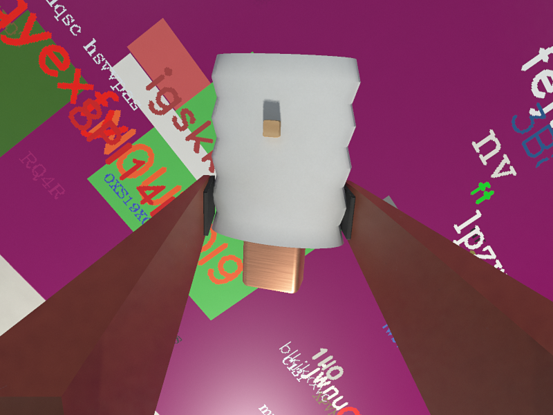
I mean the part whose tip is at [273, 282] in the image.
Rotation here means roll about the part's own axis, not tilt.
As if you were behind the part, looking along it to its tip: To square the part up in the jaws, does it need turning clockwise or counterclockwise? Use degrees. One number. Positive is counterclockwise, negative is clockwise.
17.1
